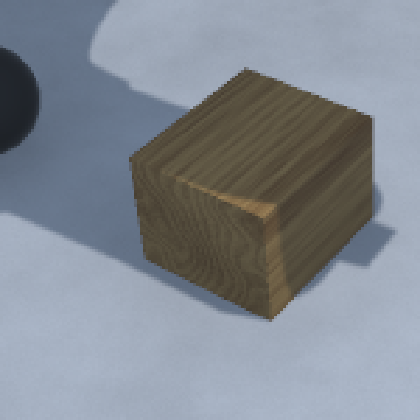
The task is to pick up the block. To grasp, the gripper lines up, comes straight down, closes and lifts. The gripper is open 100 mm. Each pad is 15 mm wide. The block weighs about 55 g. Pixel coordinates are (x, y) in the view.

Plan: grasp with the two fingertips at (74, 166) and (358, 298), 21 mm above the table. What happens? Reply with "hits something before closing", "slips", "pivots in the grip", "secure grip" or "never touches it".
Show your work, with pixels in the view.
Way in: clear.
The fingers overlap it by 17 mm from their tips.
Width at the pads: 45 mm
Once gripped, the pads press on it head-on.
Weight: about 55 g
Center of mass: (257, 188), 24 mm horizontally from the middle of where it's gripped
The pads can hold that.
Answer: secure grip
